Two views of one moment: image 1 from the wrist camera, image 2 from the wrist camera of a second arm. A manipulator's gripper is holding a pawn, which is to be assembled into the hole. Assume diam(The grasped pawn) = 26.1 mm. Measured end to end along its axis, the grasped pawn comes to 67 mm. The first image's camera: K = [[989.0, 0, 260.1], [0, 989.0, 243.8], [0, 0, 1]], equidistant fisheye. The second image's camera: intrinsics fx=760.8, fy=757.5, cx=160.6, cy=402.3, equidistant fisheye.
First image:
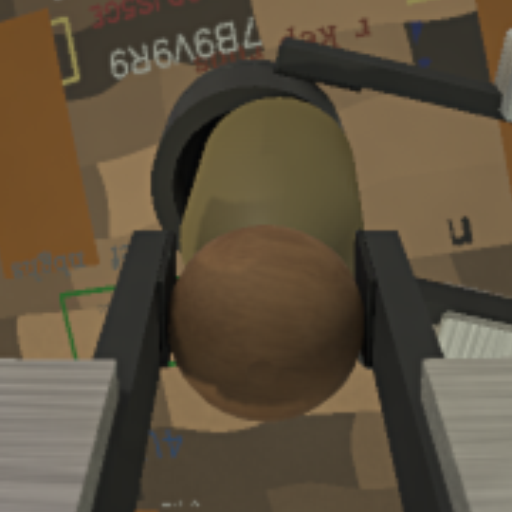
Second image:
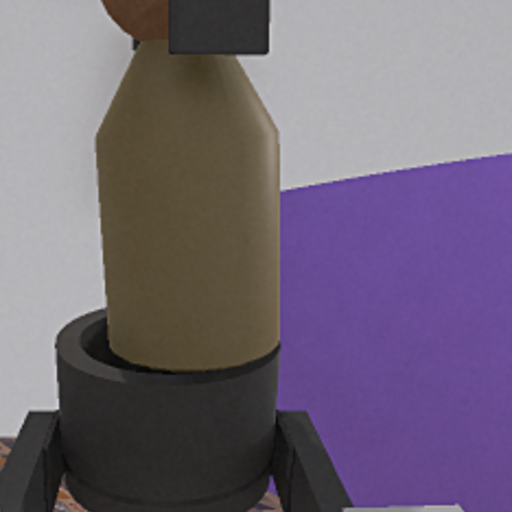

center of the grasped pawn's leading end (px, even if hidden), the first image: (278, 170)
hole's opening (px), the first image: (253, 187)
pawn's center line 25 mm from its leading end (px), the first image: (273, 226)
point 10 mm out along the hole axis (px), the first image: (253, 206)
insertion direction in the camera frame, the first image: [0.00, -0.36, 0.93]
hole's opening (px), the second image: (168, 337)
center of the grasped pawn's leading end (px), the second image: (194, 340)
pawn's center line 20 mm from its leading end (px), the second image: (189, 211)
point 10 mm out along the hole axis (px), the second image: (168, 277)
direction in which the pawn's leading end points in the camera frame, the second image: [0.05, 0.91, 0.42]
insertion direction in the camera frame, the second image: [0.00, 0.89, 0.45]
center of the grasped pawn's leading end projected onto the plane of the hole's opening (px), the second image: (194, 345)
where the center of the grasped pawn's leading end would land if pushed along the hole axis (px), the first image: (278, 169)
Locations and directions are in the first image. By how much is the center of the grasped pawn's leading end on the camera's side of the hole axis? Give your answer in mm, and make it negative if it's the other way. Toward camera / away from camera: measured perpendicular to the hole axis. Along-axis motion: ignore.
3.1
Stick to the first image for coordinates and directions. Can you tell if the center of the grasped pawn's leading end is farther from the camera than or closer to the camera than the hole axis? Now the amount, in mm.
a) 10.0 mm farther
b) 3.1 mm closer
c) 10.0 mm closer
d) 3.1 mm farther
b
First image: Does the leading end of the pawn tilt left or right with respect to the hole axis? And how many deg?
3 deg right
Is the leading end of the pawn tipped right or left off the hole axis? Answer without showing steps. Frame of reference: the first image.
right
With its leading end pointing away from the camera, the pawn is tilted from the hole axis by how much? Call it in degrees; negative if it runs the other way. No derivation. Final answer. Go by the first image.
-2
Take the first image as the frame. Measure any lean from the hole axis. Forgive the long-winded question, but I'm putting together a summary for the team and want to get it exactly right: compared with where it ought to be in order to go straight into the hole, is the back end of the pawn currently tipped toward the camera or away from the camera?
Away
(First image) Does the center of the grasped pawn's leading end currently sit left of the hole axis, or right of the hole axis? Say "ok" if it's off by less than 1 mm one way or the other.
right
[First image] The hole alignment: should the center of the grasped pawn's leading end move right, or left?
left
